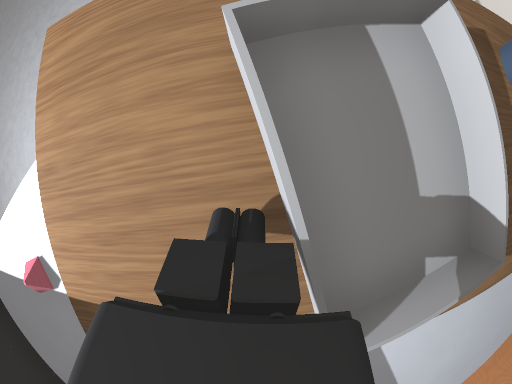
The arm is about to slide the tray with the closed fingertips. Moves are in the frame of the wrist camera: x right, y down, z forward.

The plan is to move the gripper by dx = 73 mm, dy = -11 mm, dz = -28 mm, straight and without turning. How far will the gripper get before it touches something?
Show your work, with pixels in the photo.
Path of the gripper's tip: (238, 224) to (390, 205)
Height above the table: 13 mm to 38 mm
After 7 mm, a finger hits the tray at (306, 261).
Answer: About 7 mm
